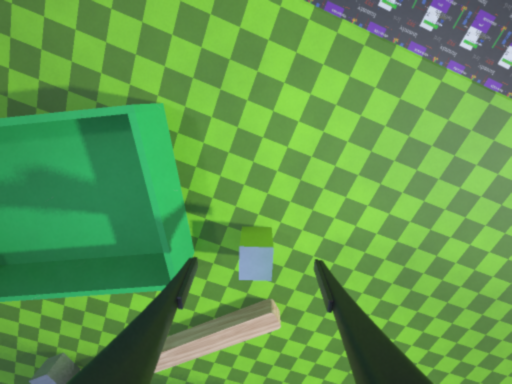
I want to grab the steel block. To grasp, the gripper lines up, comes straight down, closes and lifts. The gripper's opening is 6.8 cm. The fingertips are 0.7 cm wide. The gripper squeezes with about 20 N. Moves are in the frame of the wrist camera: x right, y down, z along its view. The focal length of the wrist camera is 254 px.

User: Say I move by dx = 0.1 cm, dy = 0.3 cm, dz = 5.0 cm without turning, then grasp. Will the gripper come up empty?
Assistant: No
